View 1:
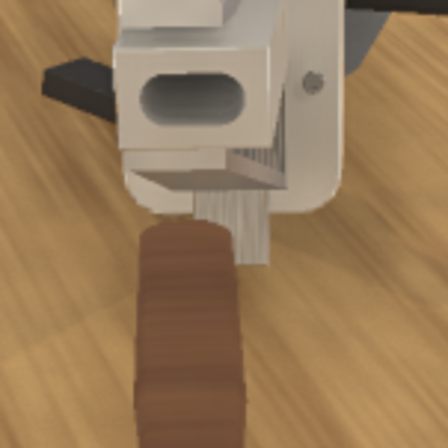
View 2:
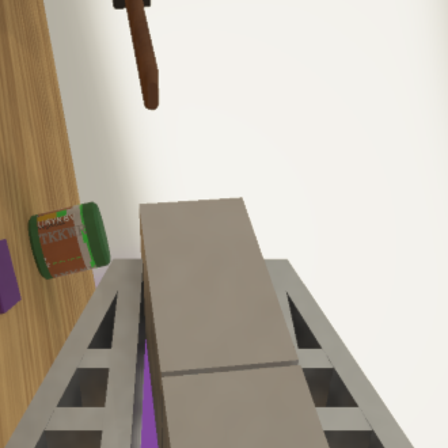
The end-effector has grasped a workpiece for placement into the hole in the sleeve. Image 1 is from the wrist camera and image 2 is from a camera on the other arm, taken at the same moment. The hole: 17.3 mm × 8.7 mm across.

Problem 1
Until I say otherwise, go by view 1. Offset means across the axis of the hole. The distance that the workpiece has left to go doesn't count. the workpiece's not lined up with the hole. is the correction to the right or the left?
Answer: to the left
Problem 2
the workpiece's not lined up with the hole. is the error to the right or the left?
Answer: to the right
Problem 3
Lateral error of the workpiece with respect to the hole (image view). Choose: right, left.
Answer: Right
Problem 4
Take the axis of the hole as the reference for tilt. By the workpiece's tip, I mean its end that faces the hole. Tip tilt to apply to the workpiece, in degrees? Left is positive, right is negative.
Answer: -6.6°
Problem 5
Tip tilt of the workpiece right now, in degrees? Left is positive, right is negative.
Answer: +6.6°
